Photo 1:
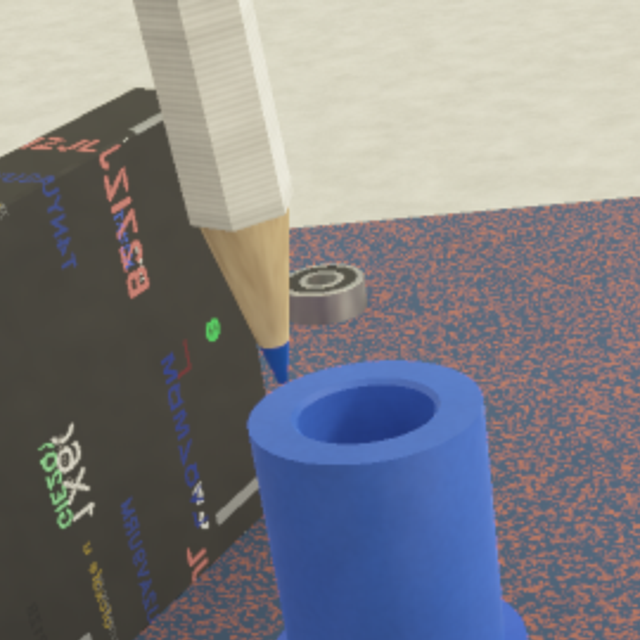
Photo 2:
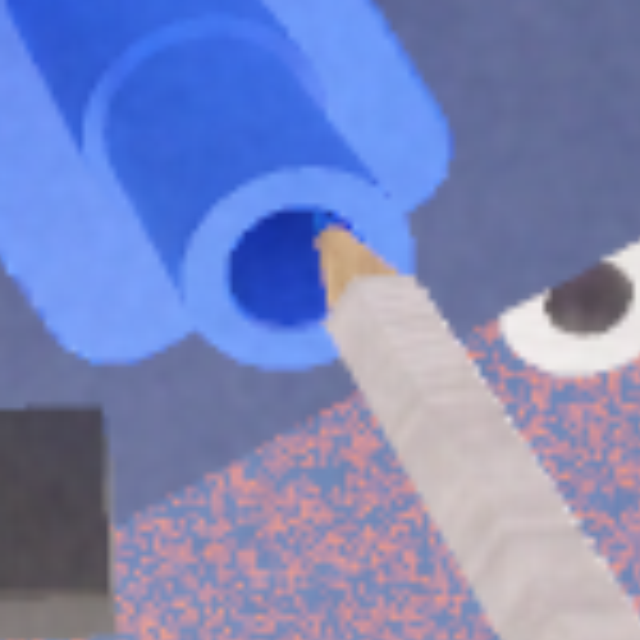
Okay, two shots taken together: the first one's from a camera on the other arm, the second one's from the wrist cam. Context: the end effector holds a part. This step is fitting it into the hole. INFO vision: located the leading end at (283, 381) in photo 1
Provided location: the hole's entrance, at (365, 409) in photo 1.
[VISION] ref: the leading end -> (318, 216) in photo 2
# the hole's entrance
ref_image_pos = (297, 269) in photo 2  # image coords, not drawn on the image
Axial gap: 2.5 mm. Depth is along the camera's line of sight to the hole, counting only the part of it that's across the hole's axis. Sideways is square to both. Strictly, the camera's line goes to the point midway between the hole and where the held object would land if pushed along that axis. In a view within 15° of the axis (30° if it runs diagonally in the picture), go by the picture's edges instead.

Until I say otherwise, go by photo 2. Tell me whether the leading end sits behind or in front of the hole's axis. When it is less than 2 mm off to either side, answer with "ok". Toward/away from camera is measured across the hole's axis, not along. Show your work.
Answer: Photo 2: leading end at (318, 216), hole at (297, 269)
Photo 1: leading end at (283, 381), hole at (365, 409)
Let g be the gap along the axis, d the offset away from photo 2's camera, and s the offset to the right in photo 2
s ≈ 3.9 mm
In photo 2 it looks -2.8 mm out along the axis: 0.63 g + 0.78 d - 0.01 s = -2.8
In photo 1 it looks 3.1 mm out along the axis: 0.91 g + 0.13 d + 0.4 s = 3.1
Solving: g = 2.5 mm, d = -5.5 mm
Final answer: In front
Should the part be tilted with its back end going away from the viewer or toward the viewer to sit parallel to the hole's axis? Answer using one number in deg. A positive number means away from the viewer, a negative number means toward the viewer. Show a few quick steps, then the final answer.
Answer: Leading end at (318, 216)
30 mm back along its center line: (458, 445)
If it were straight, that would be at (487, 459)
The difference has a component of 25.6 px toward the viewer
At about 12.1 px/mm, that's 25.6 / 12.1 = 2.1 mm
Its back end leans asin(2.1 / 30) = 4° that way, so its leading end points away from the viewer
Final answer: 4
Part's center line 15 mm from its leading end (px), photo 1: (242, 209)
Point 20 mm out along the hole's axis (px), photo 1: (332, 169)
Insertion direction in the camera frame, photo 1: [0.09, 0.81, 0.58]
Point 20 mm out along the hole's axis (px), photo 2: (396, 423)
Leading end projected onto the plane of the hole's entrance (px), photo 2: (307, 200)
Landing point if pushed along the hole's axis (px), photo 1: (287, 409)
